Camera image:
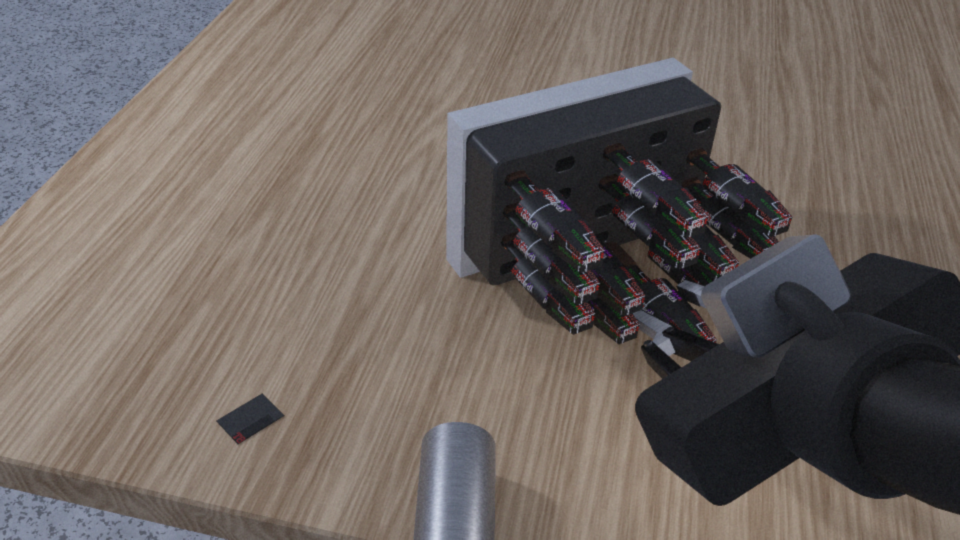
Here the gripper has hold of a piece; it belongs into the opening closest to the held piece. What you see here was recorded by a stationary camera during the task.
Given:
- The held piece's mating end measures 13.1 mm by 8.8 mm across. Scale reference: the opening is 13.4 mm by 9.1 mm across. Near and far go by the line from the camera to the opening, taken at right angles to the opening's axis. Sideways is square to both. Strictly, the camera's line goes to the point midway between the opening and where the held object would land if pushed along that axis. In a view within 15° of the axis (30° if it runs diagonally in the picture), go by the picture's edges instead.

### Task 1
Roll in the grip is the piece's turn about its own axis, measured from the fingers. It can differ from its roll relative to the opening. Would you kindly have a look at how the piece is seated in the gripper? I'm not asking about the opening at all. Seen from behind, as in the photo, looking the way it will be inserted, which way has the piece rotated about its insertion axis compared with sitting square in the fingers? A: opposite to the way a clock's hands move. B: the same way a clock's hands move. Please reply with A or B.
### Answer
B
